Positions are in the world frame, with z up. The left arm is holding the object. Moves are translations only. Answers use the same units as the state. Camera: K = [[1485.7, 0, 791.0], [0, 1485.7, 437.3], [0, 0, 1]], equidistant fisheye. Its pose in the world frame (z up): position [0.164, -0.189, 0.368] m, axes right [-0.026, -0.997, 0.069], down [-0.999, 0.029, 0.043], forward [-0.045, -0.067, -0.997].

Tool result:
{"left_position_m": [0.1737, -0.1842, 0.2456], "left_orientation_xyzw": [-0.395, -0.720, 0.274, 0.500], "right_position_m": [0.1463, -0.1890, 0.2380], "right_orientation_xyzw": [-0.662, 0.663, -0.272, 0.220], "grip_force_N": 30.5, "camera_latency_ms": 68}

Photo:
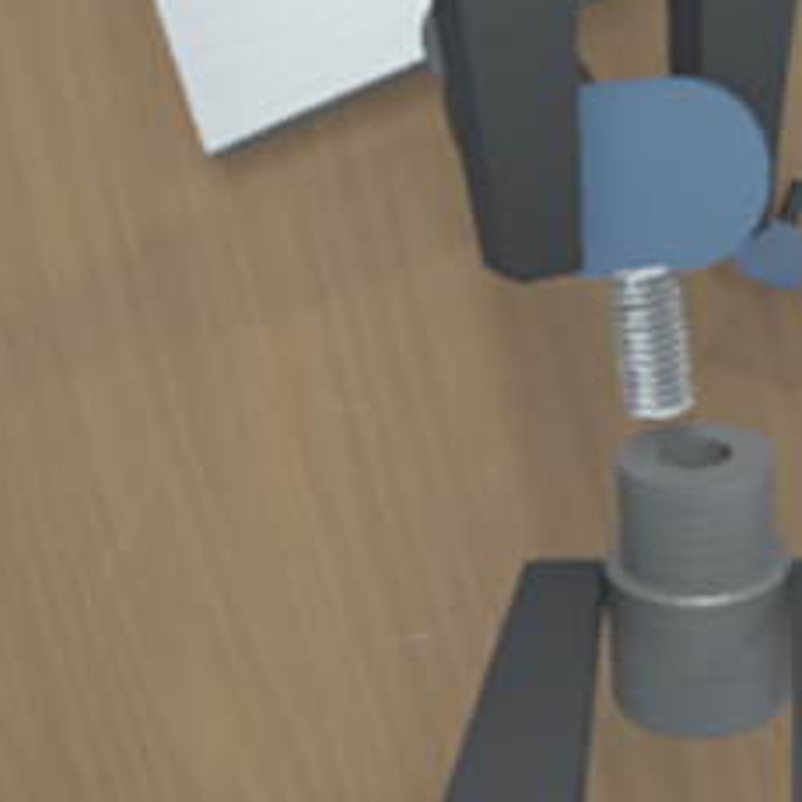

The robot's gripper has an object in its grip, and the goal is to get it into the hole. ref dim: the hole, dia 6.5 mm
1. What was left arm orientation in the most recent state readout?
[-0.395, -0.720, 0.274, 0.500]
